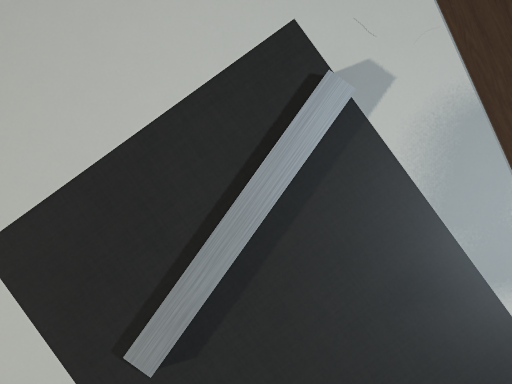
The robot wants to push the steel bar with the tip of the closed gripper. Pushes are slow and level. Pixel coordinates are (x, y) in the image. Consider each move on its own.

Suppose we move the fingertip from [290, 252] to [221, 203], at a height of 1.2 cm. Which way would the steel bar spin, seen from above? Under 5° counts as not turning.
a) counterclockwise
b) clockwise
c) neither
a

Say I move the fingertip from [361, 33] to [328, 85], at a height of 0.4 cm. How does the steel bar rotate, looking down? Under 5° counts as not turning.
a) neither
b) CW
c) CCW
a

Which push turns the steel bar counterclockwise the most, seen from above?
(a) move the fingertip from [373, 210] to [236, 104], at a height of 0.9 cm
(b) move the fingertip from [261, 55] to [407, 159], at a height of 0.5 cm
(a)
